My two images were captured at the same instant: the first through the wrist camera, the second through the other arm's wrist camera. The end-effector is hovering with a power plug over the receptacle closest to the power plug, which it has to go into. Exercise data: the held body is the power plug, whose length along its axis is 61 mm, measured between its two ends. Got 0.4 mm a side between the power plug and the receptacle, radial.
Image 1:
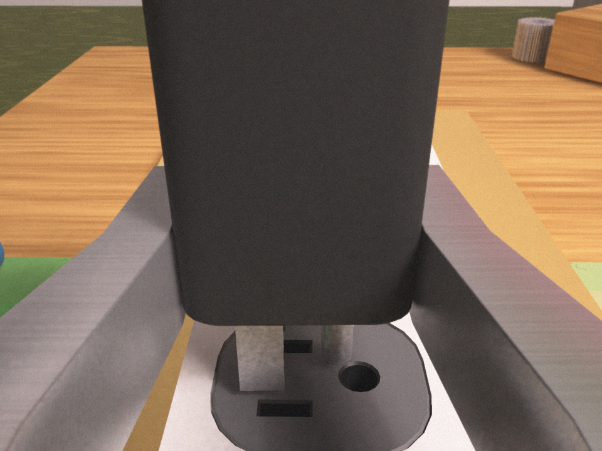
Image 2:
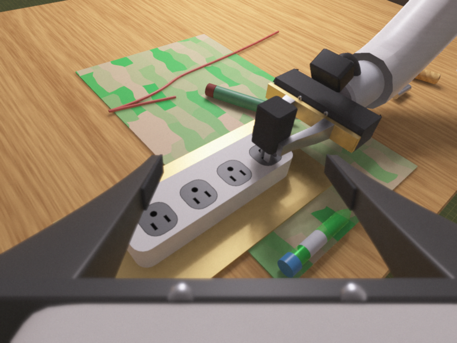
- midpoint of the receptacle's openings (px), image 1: [320, 375]
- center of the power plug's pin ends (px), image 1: [297, 357]
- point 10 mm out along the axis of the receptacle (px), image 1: [321, 325]
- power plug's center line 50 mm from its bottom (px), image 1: [295, 17]
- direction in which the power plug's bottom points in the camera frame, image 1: [0.00, 0.86, 0.51]
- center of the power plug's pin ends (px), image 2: [266, 155]
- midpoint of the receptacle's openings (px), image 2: [265, 153]
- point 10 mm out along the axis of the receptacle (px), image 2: [267, 146]
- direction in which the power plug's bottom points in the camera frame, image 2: [-0.07, 0.68, 0.73]
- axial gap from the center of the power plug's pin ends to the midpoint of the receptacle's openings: 0.002 m
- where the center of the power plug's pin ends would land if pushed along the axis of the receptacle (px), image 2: [266, 156]
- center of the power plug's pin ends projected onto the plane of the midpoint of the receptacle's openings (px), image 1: [297, 365]
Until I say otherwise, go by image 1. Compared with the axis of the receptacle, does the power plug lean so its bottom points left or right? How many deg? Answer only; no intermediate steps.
0°
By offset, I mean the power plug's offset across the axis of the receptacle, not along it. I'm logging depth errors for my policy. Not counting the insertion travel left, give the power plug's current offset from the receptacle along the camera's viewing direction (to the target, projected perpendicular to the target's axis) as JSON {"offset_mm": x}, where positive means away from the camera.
{"offset_mm": 2}
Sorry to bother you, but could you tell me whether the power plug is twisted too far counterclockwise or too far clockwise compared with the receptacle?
Counterclockwise
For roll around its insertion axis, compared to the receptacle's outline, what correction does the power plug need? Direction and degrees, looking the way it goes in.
Clockwise 2°
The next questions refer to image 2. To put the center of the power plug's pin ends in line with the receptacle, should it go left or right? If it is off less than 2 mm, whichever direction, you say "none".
none
